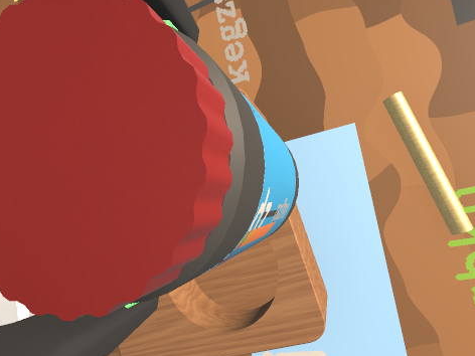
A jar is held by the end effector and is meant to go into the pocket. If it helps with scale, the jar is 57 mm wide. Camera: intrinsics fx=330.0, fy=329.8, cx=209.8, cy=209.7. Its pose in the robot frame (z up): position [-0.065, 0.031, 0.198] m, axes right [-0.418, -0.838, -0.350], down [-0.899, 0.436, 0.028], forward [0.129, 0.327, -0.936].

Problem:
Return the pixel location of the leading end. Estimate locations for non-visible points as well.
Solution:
(237, 184)

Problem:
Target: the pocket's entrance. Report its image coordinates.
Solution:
(217, 271)

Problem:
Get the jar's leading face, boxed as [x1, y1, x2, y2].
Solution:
[186, 128, 294, 239]

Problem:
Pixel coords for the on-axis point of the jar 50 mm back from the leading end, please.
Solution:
(196, 177)

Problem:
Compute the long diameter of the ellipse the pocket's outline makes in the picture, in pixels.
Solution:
123 px

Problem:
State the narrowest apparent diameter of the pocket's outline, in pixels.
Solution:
112 px

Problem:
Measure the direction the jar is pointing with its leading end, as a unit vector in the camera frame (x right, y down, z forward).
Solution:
[0.35, -0.03, 0.94]

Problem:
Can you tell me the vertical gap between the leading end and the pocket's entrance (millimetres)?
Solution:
0.1 mm

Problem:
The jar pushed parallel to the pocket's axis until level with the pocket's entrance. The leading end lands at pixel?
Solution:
(237, 184)

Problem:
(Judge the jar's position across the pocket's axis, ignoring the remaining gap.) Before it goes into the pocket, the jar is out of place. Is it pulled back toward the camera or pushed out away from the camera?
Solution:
Pulled back

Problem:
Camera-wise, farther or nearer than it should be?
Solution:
Nearer

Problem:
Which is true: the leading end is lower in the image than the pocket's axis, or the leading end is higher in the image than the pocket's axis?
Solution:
higher

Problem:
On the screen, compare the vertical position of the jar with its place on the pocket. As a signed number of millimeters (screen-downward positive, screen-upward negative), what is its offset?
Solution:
-37.6 mm

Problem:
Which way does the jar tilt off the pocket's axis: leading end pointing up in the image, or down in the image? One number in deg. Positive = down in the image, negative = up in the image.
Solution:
0

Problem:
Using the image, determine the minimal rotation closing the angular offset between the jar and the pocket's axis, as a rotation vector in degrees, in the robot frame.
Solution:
[0, 0, 0]

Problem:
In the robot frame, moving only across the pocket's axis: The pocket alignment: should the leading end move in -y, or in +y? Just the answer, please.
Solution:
+y

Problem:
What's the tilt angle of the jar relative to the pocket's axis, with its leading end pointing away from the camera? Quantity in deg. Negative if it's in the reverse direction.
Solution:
0

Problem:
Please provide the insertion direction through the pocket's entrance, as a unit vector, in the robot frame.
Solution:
[0.00, 0.00, -1.00]

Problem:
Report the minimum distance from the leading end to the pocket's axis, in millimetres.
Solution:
43.2 mm
